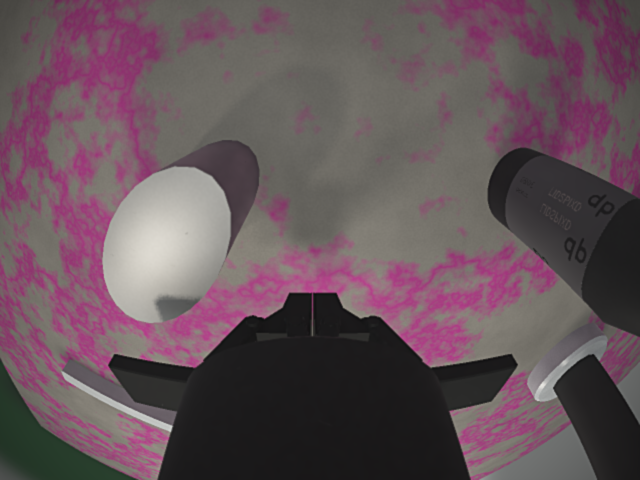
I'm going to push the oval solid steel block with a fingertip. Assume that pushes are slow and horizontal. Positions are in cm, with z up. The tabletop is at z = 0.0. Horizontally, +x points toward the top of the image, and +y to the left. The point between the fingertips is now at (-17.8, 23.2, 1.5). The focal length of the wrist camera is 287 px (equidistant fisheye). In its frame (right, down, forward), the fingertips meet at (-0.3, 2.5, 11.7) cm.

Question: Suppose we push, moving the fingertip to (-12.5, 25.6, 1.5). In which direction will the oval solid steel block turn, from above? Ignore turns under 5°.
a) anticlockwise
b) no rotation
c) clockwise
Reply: a
